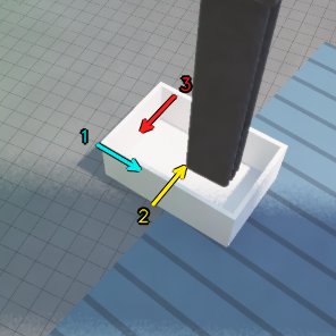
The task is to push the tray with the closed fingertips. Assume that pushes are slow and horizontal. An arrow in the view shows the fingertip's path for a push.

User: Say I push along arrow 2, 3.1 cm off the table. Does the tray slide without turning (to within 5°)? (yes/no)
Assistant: yes
